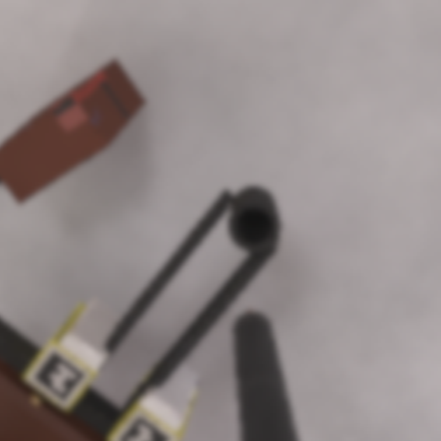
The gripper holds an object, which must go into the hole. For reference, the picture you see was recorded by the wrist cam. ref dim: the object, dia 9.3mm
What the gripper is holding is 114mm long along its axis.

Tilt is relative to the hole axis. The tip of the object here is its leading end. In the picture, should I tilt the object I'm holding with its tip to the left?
No
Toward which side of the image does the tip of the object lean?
Left
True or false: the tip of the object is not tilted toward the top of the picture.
False
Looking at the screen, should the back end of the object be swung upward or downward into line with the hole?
upward
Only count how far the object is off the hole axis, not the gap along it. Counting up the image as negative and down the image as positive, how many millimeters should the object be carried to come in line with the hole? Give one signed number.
-16.7 mm
